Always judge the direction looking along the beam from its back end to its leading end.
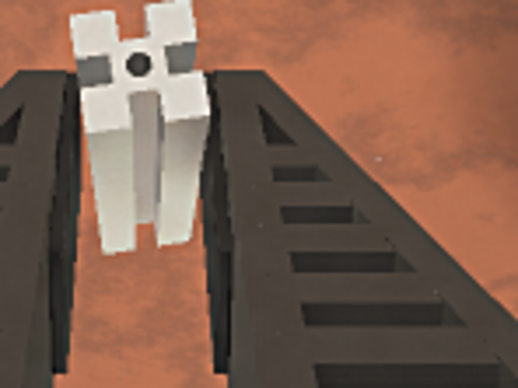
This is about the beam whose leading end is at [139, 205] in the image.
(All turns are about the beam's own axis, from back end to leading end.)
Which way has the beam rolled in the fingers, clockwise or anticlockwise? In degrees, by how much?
8.8° anticlockwise
